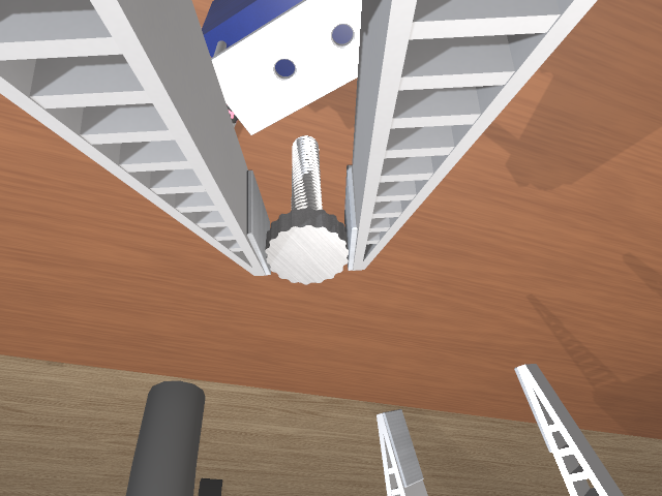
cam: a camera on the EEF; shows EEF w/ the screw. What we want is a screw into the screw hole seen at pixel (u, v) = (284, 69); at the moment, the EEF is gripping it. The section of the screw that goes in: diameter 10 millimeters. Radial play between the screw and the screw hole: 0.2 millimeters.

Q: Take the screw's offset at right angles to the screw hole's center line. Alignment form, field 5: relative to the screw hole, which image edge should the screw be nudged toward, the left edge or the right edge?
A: Left edge
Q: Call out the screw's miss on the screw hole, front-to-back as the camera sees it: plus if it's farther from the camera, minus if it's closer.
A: -8.9 mm
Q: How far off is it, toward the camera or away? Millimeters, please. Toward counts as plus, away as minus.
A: +8.9 mm
